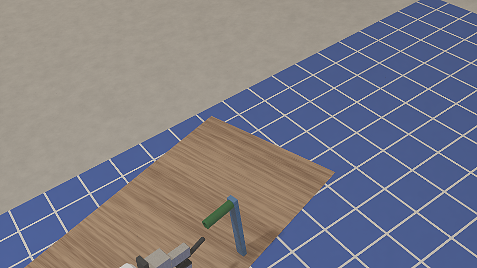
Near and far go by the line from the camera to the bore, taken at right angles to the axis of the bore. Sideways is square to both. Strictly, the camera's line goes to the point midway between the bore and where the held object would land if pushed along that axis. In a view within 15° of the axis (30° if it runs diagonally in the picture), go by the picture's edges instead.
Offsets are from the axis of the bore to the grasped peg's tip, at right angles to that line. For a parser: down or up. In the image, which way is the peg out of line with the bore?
down

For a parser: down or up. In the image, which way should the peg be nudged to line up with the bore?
up

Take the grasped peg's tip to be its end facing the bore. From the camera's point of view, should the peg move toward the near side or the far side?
Toward the near side.

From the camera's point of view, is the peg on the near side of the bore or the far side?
The far side.

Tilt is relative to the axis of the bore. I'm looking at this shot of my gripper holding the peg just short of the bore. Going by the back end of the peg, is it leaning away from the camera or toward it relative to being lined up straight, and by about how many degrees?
Away from the camera, 10°

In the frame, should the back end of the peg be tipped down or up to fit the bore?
up

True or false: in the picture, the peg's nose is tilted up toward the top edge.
True

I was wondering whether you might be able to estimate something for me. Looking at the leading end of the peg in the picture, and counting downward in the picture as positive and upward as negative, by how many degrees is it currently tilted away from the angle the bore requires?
-7°
